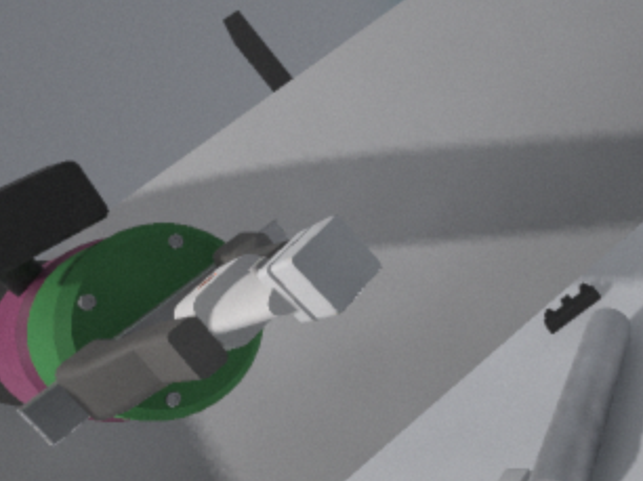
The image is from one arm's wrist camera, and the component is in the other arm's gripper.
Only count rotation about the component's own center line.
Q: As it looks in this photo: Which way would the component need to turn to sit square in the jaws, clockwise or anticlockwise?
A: Clockwise
